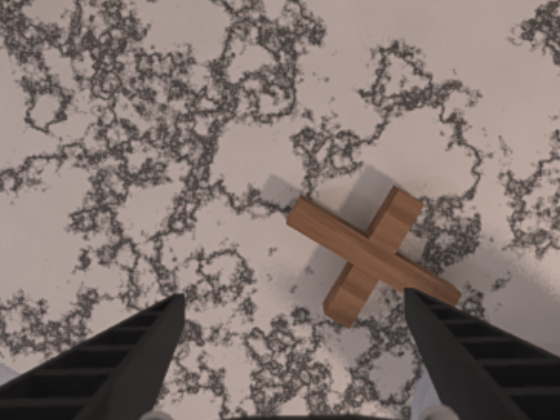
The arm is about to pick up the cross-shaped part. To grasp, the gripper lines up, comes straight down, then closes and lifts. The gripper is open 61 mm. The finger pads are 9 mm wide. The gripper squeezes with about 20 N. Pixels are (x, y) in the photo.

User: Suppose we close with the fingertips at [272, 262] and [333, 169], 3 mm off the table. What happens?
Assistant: It's held firmly, and lifts cleanly.
